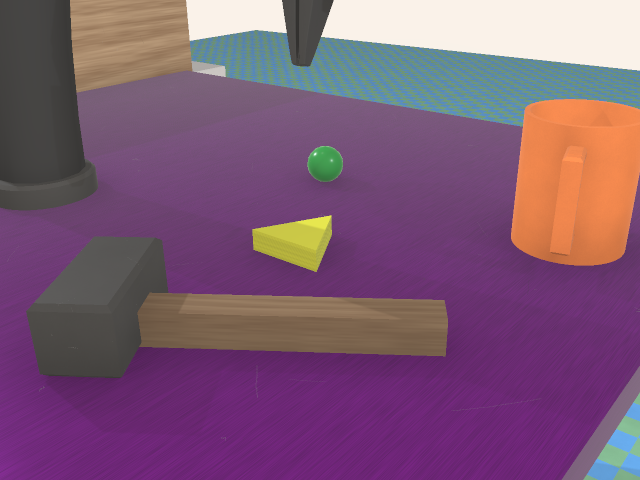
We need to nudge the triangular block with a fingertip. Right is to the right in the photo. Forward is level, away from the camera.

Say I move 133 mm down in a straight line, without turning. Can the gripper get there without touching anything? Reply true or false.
false
